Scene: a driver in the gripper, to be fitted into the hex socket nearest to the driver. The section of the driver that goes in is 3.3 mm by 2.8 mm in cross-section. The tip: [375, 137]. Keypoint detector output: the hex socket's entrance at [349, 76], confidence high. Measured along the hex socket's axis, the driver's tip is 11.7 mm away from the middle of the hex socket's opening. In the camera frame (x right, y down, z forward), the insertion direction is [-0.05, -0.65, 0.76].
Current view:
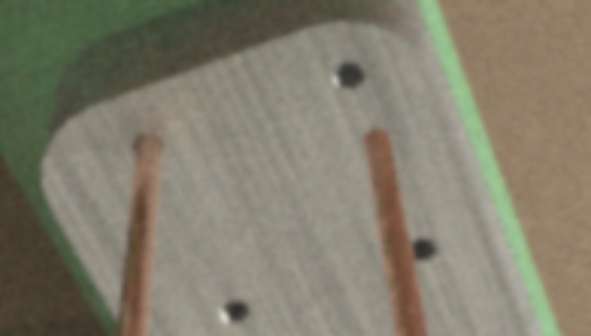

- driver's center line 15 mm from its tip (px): [392, 225]
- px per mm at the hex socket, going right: 8.4
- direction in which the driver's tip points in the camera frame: [-0.11, -0.75, 0.65]
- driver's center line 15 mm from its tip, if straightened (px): [383, 209]
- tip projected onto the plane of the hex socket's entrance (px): [370, 87]
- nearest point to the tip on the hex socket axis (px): [353, 126]
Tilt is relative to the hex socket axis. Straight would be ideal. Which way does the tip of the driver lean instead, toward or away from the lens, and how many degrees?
Toward the lens, 8.7°
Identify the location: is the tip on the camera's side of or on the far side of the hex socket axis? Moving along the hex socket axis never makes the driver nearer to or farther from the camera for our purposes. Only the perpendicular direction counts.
far side
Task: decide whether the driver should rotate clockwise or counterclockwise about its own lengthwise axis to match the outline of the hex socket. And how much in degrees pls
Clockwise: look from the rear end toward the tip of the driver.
Unclear from this view: somewhere between 9.0° counterclockwise and 38.0° counterclockwise. A closer look or another angle would help.
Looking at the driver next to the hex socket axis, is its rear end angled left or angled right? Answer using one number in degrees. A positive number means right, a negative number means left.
2.8
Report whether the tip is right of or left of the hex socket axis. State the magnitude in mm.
2 mm right
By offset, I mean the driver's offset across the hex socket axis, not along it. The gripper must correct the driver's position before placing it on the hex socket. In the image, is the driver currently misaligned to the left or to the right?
To the right
